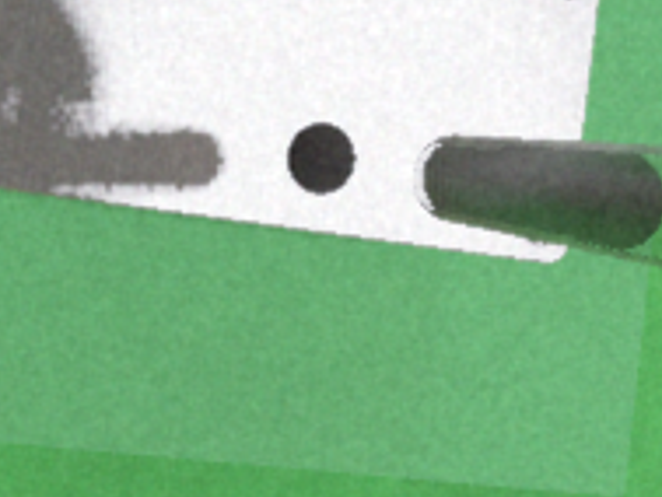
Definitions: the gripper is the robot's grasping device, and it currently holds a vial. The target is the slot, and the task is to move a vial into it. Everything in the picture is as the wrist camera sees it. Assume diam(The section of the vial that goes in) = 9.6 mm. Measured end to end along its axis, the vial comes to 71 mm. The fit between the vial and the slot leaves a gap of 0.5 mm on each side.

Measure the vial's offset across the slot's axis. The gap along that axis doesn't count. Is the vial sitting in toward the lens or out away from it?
in

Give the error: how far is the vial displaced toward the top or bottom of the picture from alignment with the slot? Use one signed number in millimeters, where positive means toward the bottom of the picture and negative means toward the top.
+1.0 mm

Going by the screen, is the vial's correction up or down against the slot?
The correction is up on the screen.

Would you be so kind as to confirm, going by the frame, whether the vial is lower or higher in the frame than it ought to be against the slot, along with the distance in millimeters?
Lower, 1.0 mm
